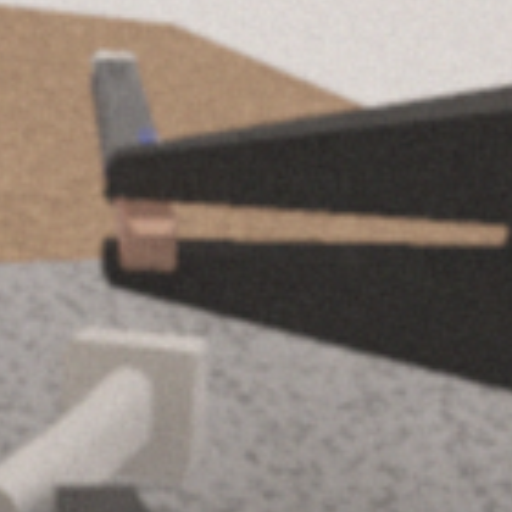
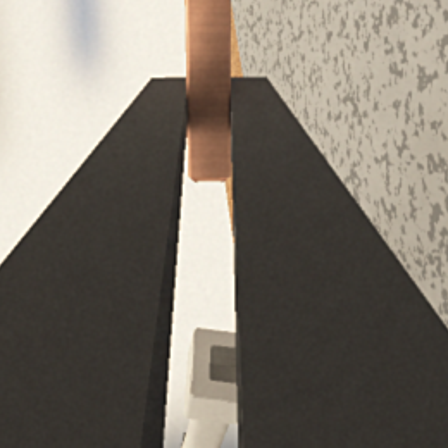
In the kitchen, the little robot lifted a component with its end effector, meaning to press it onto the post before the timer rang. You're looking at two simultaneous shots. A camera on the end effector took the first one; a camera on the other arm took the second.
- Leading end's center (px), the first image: (142, 395)
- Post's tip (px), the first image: (150, 248)
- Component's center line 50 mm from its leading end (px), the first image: (40, 490)
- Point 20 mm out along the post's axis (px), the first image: (159, 286)
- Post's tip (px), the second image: (209, 176)
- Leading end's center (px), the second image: (228, 364)
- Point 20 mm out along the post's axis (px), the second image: (210, 254)
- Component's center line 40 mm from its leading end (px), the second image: (202, 442)
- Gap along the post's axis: 55.2 mm
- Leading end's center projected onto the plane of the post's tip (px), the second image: (228, 166)
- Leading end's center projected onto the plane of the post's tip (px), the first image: (123, 270)
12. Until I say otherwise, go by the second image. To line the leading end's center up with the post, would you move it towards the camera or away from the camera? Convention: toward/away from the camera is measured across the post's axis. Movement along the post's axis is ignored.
Towards
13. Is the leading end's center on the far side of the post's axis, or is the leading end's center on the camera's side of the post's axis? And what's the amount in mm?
Far side, 4.8 mm
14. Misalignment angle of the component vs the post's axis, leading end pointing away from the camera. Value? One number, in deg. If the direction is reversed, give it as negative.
-17
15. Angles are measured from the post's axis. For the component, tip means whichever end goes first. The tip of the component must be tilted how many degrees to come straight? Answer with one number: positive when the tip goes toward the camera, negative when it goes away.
-17°
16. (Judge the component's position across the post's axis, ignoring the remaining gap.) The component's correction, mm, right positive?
-4.2 mm
